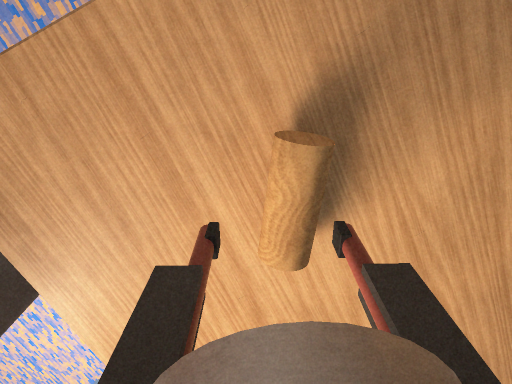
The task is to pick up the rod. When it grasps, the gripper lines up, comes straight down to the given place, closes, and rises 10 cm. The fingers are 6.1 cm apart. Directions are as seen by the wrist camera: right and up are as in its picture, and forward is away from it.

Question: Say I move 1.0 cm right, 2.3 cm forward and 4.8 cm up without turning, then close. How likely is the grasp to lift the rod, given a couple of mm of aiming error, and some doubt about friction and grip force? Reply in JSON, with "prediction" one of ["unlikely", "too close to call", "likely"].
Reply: {"prediction": "likely"}

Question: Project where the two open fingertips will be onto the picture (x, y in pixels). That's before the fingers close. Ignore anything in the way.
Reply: [241, 150] and [340, 149]

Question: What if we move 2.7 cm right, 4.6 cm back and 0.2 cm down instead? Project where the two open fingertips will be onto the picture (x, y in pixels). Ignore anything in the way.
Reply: [274, 255] and [430, 253]

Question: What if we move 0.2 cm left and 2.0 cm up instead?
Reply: [216, 196] and [329, 195]
